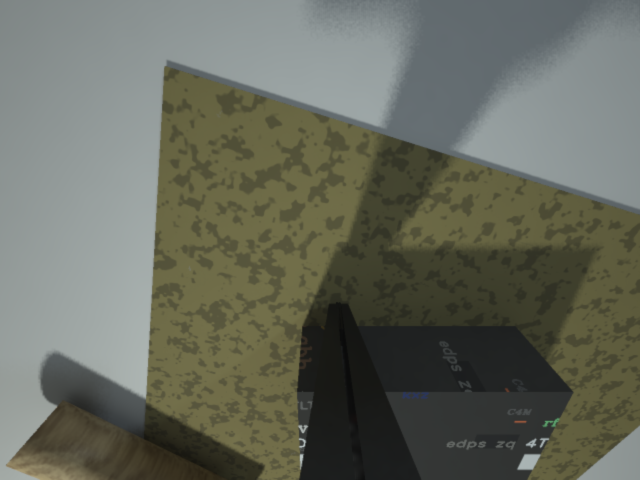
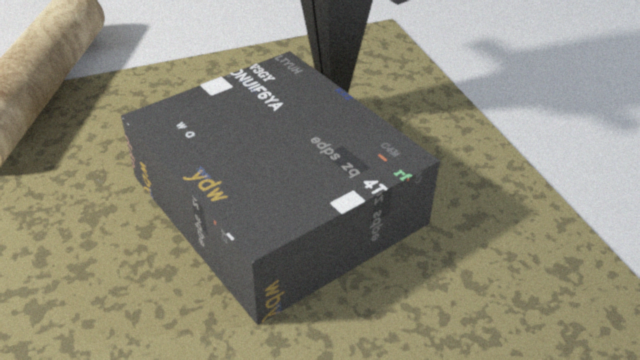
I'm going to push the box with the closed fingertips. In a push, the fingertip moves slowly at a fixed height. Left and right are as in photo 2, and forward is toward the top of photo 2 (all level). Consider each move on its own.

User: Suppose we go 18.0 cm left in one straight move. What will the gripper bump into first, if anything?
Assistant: The box

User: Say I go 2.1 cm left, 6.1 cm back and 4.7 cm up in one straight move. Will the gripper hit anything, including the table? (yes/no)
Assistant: yes

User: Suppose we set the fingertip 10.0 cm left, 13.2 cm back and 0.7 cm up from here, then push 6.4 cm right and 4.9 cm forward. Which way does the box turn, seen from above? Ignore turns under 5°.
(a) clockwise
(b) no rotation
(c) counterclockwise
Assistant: b
